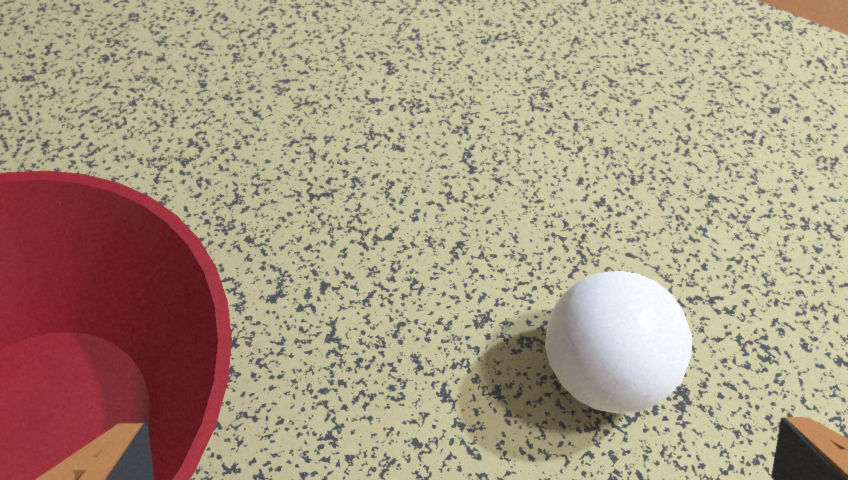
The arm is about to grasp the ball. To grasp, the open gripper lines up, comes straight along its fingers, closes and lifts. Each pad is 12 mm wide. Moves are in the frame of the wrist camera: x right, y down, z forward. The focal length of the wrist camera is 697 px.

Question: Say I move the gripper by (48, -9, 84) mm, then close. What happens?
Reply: It's held firmly, and lifts cleanly.

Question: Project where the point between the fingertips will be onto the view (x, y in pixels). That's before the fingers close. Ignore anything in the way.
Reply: (615, 331)

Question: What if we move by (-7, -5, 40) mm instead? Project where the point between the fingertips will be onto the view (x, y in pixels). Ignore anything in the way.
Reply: (426, 374)

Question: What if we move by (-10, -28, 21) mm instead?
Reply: (409, 275)
